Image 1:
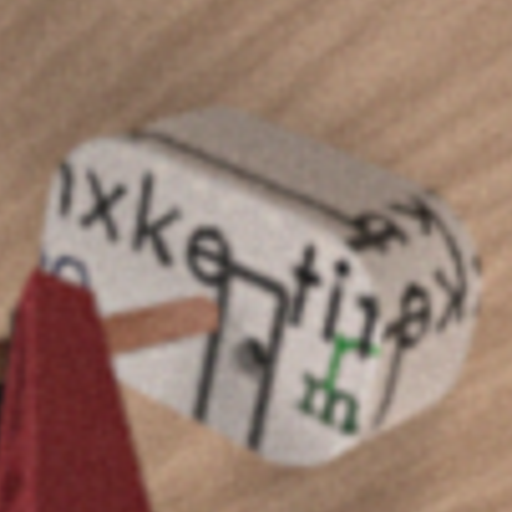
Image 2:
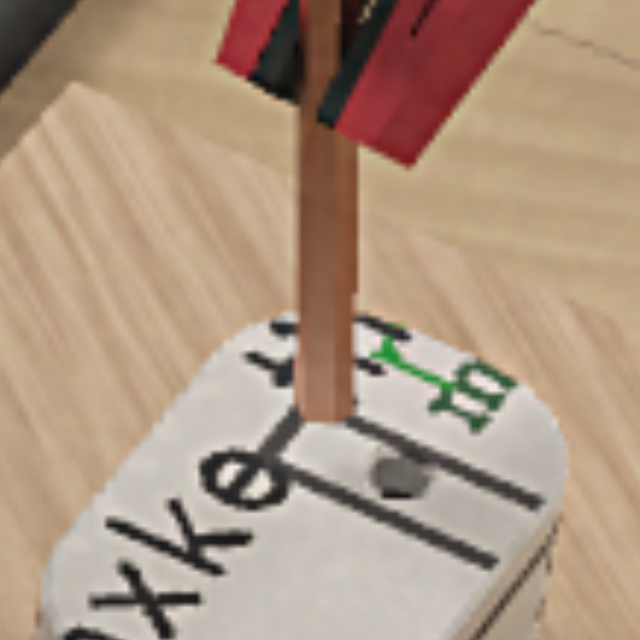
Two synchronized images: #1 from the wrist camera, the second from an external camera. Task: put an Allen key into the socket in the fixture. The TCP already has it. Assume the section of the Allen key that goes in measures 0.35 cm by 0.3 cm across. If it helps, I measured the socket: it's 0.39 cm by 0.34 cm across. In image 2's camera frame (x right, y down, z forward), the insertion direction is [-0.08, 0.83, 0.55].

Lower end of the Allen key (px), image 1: (205, 314)
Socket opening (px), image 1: (247, 356)
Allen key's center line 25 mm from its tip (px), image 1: (10, 358)
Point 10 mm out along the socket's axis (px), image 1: (174, 389)
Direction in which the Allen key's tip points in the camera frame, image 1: [0.63, -0.16, 0.76]
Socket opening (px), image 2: (398, 473)
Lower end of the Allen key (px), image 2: (324, 409)
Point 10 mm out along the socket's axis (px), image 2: (421, 342)
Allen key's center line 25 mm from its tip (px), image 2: (329, 50)
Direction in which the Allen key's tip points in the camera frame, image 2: [0.03, 0.87, 0.49]
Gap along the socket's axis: 4.3 mm
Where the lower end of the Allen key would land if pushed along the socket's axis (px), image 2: (315, 465)
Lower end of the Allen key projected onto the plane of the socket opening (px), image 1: (235, 301)
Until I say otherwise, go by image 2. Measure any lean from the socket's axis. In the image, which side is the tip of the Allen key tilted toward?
Right
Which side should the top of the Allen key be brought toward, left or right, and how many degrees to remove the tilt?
Right, 7°
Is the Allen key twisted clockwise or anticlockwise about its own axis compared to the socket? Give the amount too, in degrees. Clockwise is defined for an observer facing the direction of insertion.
Can't tell exactly from this view: probably between 25° clockwise and 8° anticlockwise. I'd look again from closer, or from another side.
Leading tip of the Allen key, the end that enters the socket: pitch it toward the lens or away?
Away
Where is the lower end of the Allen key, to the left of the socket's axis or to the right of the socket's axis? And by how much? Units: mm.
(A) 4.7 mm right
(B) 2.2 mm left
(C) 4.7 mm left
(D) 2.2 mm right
C
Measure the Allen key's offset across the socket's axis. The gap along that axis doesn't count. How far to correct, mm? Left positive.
-4.7 mm
